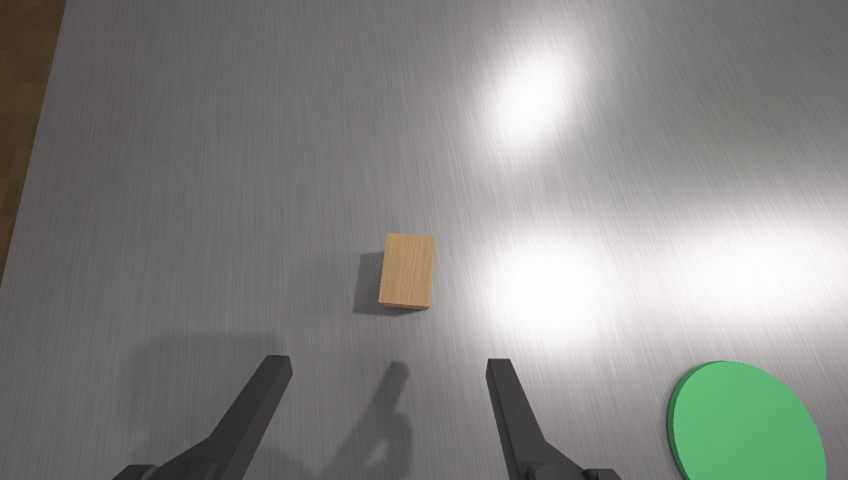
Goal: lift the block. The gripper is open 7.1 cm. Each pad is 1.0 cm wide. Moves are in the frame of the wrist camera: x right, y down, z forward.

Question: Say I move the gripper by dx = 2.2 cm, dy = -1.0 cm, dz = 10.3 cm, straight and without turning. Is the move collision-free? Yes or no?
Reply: No

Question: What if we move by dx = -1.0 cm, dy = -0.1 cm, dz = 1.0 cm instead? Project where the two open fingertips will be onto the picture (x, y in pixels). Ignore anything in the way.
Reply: (277, 351) and (457, 353)
